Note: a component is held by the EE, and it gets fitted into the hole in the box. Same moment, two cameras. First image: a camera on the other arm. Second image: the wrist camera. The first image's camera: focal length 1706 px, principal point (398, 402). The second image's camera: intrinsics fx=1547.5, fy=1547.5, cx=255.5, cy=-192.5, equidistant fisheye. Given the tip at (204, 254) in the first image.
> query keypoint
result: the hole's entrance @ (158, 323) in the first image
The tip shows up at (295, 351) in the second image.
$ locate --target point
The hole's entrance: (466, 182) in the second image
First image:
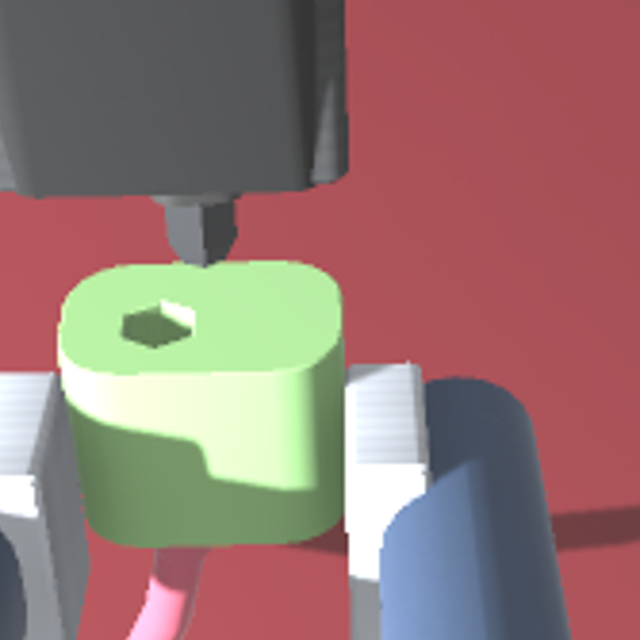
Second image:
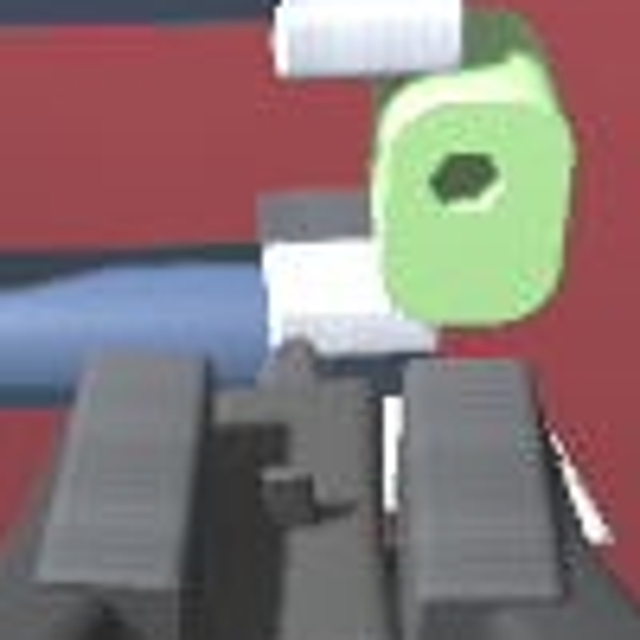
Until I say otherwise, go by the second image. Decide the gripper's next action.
Roll the component 7 degrees clockwise, as seen from its back end. Move the component 15.0 mm right and 3.7 mm toward the camera. Then guide it straight in.
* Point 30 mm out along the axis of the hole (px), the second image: (513, 408)
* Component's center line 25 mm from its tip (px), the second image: (299, 584)
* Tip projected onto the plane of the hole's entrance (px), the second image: (294, 239)
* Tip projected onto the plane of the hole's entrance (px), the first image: (220, 433)
